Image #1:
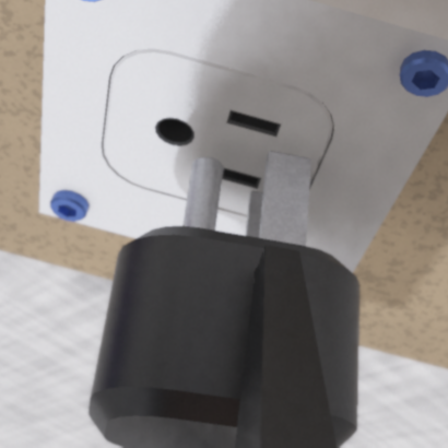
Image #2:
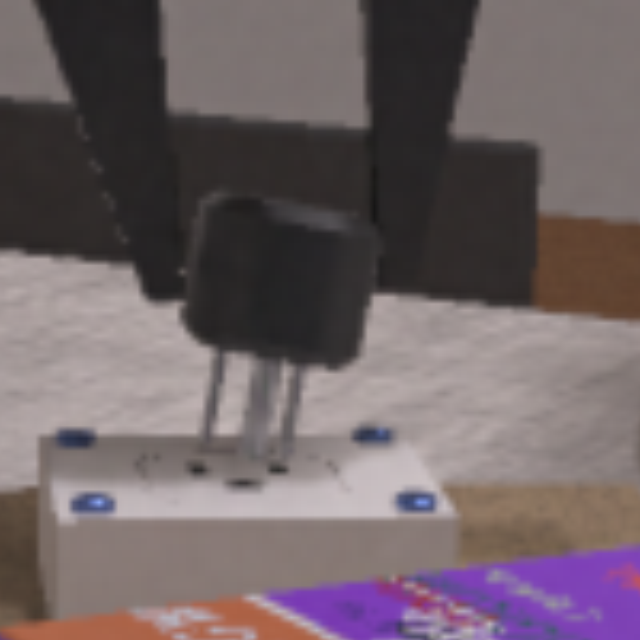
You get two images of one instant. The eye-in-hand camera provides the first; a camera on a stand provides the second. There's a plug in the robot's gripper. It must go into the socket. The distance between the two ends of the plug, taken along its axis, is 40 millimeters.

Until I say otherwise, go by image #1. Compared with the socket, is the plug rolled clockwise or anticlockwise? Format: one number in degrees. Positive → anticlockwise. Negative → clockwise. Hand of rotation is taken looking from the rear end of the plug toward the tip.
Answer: -1

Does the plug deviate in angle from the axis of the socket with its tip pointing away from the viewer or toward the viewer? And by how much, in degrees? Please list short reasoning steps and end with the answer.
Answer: If it were straight, the plug would be seen about 49° from end-on
It's seen about 60° from end-on
Its rear end leans 60 - 49 = 11° away from the viewer, so its tip points toward the viewer
Final answer: toward, 11°

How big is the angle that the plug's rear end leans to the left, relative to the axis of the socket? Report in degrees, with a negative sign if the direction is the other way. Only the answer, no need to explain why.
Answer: -6

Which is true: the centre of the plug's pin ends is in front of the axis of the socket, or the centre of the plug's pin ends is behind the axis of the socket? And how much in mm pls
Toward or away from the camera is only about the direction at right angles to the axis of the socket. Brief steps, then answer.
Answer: Image #1: tip at [246, 170], socket at [212, 142]
Image #2: tip at [246, 454], socket at [241, 476]
Let g be the gap along the axis, d the offset away from image #1's camera, and s the offset to the right in image #1
s ≈ 6.0 mm
In image #1 it looks 2.7 mm out along the axis: 0.74 g + 0.67 d - 0.02 s = 2.7
In image #2 it looks 0.9 mm across the axis (right is positive): 0.99 d - 0.14 s = 0.9
Solving: g = 2.2 mm, d = 1.8 mm
Final answer: behind, 1.8 mm
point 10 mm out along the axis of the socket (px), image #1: [198, 192]
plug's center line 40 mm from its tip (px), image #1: [216, 444]
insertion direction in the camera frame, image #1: [0.16, -0.72, 0.67]
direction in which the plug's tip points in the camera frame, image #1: [0.09, -0.85, 0.52]
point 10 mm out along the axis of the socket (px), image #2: [242, 414]
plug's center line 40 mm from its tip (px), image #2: [293, 204]
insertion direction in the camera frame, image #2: [-0.02, 0.97, 0.24]
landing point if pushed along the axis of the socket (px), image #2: [246, 467]
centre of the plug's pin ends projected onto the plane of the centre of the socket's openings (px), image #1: [248, 159]

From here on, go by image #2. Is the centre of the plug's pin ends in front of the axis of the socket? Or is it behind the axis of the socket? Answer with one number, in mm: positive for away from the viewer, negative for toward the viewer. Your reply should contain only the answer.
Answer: 6.2

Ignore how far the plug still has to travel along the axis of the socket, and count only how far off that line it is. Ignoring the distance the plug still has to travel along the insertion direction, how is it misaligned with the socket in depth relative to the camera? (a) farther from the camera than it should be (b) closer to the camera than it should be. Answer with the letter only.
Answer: a
